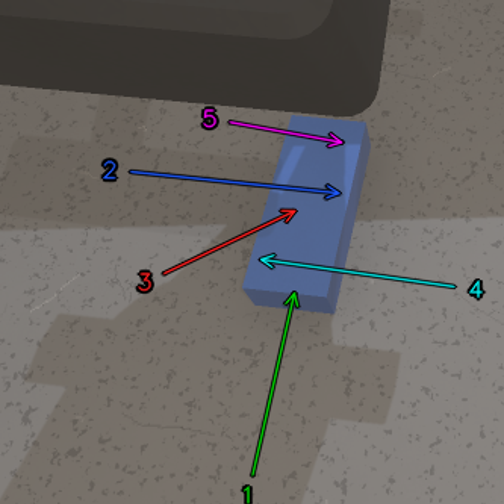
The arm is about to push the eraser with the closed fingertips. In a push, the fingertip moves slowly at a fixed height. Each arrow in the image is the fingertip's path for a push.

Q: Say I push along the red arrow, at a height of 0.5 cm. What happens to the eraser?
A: It slides along with almost no turn.
